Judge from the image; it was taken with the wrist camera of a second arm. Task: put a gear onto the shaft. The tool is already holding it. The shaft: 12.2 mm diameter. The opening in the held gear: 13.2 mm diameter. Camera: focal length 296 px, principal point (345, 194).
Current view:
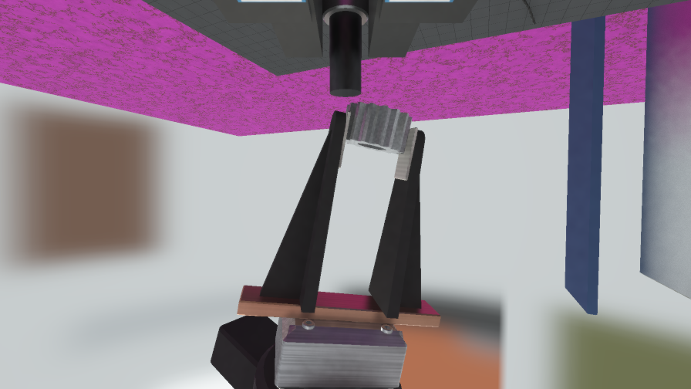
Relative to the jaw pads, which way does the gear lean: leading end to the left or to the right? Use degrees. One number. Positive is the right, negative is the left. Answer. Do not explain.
+2
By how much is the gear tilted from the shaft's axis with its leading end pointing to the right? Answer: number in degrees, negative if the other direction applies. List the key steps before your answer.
Leading end at (379, 112)
10 mm back along its center line: (374, 134)
If it were straight, that would be at (379, 135)
The difference has a component of 4.9 px to the left
At about 2.26 px/mm, that's 4.9 / 2.26 = 2.2 mm
Its back end leans asin(2.2 / 10) = 13° that way, so its leading end points to the right
Answer: +13
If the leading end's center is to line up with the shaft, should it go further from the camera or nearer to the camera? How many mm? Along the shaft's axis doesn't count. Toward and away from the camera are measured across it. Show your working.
Leading end at (379, 112), shaft at (345, 93)
Gap along the axis ≈ 4.1 mm
Pushed straight on, it lands at (379, 103)
Its miss has a component of 10.2 px further from the camera
Scale that way ≈ 0.58 px/mm
Offset = 10.2 / 0.58 = 17.6 mm
Answer: 17.6 mm nearer
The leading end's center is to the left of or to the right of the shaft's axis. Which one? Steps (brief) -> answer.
Leading end at (379, 112), shaft at (345, 93)
Gap along the axis ≈ 4.1 mm
Pushed straight on, it lands at (379, 103)
Its miss has a component of 34.0 px to the right
Scale that way ≈ 2.43 px/mm
Offset = 34.0 / 2.43 = 14.0 mm
Answer: right
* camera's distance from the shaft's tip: 12.0 cm
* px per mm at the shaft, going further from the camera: 0.7
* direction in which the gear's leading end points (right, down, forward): [0.22, -0.97, -0.07]
